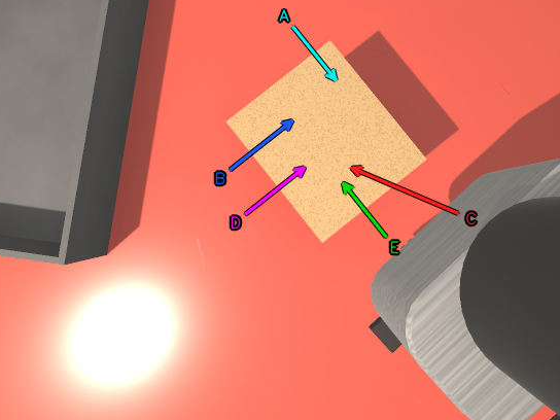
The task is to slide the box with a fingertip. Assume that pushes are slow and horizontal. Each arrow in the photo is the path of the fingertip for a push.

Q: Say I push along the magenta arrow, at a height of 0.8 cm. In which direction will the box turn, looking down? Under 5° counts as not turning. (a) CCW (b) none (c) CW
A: b
